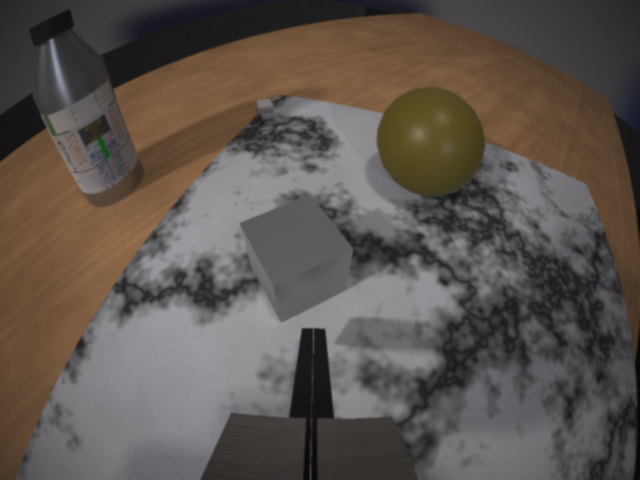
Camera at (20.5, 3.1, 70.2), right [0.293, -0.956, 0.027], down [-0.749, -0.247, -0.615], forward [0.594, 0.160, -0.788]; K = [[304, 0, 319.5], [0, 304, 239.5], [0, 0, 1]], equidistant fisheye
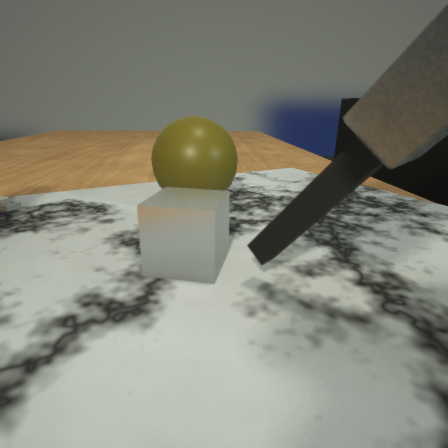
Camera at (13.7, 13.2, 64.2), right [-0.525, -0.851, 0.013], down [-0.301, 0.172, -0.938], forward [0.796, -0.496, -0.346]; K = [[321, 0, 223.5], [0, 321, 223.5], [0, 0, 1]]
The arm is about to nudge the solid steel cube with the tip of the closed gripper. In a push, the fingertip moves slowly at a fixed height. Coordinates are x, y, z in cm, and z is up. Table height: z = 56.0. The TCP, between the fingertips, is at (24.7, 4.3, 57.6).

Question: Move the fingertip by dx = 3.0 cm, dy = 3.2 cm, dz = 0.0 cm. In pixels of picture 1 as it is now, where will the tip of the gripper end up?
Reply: (270, 265)

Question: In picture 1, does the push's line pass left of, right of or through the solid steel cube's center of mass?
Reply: Left of it

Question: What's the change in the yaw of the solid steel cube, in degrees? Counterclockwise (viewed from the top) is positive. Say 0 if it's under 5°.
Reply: -45

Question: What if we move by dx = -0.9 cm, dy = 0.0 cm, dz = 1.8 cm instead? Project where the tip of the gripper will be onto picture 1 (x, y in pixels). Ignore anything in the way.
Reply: (306, 345)

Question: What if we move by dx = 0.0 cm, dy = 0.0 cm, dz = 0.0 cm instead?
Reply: (313, 339)

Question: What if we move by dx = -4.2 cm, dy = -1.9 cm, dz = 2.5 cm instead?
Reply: (331, 446)
